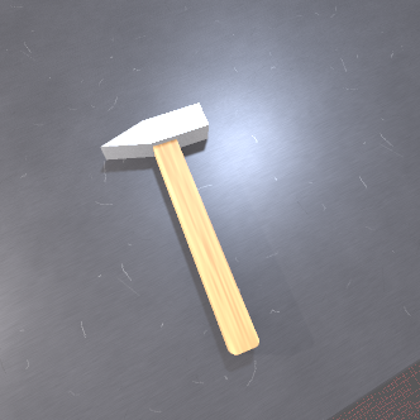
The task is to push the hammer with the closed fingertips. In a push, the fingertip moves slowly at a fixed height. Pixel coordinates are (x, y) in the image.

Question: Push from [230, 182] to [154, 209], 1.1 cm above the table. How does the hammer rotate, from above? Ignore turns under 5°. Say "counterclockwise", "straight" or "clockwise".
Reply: clockwise
